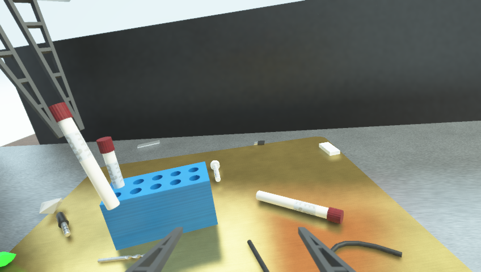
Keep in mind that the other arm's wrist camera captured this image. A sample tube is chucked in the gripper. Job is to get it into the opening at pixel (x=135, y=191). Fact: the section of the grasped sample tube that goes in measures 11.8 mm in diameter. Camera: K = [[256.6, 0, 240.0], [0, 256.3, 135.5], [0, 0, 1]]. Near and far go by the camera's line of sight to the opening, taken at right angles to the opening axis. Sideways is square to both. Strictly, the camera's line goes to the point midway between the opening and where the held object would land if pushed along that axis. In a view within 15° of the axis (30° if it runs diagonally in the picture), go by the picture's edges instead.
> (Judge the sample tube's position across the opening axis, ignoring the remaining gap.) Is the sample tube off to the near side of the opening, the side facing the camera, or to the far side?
near
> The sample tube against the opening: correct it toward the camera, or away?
away
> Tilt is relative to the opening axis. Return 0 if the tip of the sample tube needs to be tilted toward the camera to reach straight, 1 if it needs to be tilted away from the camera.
1
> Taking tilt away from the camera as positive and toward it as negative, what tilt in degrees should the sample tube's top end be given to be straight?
-15.5°
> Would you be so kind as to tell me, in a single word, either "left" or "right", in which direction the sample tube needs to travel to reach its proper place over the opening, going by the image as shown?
right
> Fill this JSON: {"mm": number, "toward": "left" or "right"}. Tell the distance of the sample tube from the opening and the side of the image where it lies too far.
{"mm": 23.2, "toward": "left"}
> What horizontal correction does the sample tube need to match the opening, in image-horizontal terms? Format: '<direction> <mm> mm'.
right 23.2 mm
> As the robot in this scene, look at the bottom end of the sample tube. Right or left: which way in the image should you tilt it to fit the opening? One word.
left
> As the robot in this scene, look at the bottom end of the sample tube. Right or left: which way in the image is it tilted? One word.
right
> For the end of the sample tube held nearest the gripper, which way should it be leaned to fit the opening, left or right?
right
